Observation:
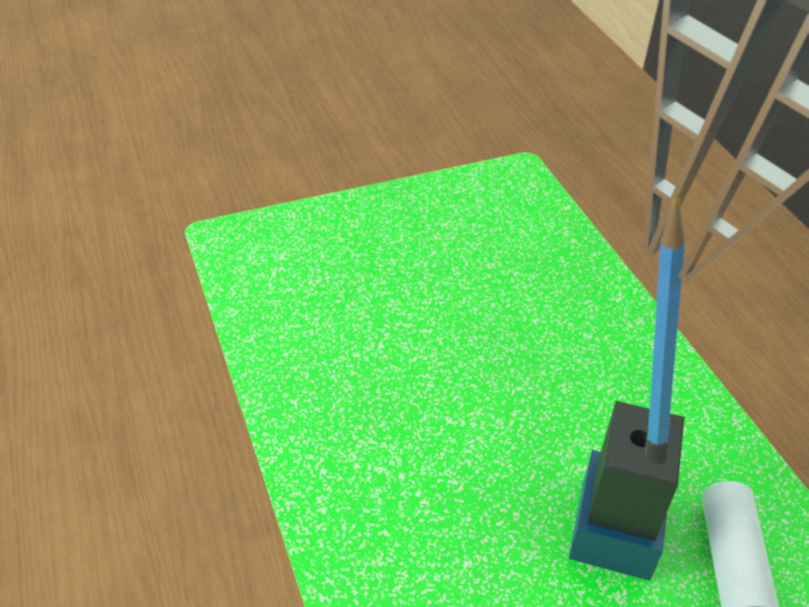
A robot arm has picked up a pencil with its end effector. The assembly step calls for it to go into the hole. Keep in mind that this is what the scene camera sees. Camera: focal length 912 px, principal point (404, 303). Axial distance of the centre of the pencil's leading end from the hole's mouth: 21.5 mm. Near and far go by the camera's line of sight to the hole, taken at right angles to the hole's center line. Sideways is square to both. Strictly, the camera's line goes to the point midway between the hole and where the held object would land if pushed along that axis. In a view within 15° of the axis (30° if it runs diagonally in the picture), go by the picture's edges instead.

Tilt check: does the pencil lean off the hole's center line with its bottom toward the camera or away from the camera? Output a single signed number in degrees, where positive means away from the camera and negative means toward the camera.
-1
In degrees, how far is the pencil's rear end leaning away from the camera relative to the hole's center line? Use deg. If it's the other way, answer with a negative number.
1
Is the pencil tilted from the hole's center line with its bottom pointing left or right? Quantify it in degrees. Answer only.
Right, 10°
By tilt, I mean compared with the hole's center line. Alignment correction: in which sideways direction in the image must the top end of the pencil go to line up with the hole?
Right
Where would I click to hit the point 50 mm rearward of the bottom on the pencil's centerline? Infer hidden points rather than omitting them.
(664, 358)
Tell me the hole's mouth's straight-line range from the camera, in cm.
38.6 cm
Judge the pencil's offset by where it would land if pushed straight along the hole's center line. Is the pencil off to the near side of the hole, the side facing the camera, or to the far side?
near
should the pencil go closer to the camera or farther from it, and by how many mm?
farther from the camera, 23.7 mm
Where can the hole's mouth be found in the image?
(640, 438)
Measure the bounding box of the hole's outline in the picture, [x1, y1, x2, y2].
[629, 429, 651, 447]
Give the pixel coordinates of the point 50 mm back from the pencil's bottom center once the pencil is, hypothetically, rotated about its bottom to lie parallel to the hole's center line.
(689, 368)
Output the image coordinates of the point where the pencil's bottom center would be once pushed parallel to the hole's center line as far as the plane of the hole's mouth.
(644, 490)
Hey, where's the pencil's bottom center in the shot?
(656, 457)
